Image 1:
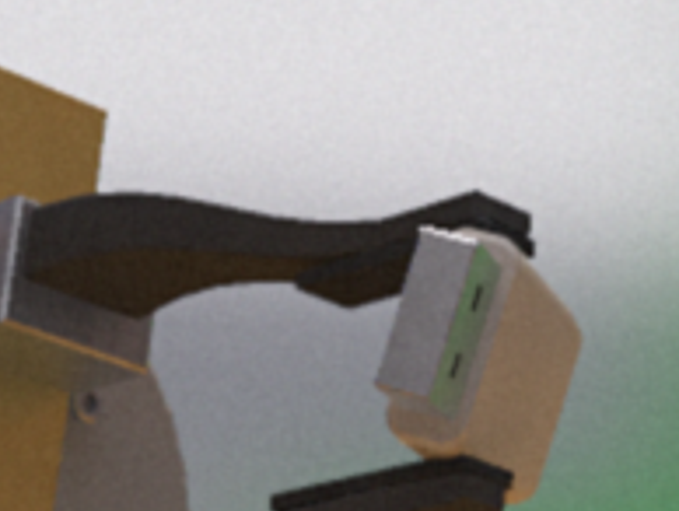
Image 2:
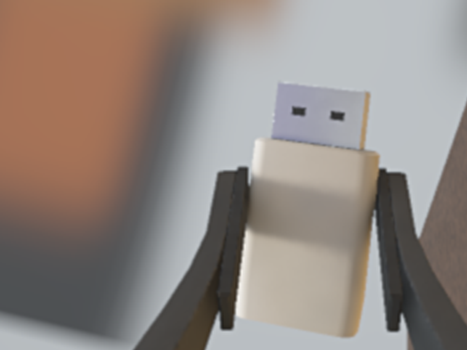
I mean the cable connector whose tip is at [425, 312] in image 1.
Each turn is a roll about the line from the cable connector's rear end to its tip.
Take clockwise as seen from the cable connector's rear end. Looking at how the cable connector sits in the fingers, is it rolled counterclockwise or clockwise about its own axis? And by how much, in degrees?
14° counterclockwise
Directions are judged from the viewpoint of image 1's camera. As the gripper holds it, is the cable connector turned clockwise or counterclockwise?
Clockwise
